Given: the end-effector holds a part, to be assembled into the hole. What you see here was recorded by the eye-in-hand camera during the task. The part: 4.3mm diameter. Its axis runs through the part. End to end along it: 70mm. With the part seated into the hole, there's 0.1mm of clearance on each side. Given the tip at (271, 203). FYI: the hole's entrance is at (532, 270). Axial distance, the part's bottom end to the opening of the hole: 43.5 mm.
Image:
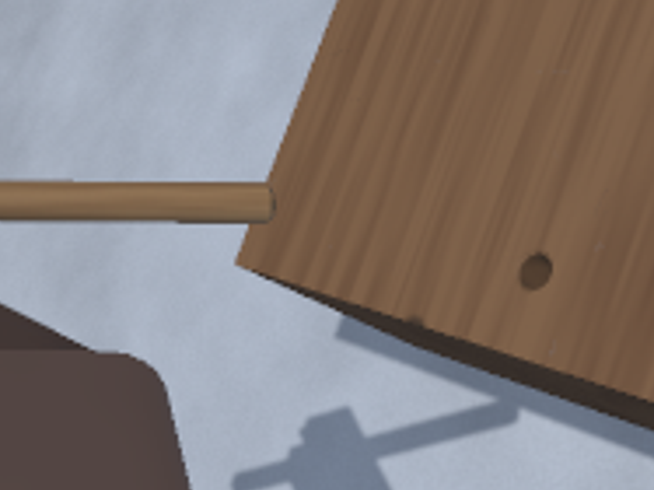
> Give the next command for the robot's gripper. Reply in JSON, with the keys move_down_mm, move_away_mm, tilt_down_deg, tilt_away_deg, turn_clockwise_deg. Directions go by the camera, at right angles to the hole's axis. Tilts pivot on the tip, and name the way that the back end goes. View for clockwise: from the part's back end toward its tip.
{"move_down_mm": -6.3, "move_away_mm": 7.9, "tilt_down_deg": -26, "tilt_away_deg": -17, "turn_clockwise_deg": 0}
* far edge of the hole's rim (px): (519, 264)
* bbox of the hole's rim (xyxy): [516, 253, 549, 288]
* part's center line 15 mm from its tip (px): (127, 202)
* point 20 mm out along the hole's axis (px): (413, 210)
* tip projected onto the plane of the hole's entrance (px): (558, 342)
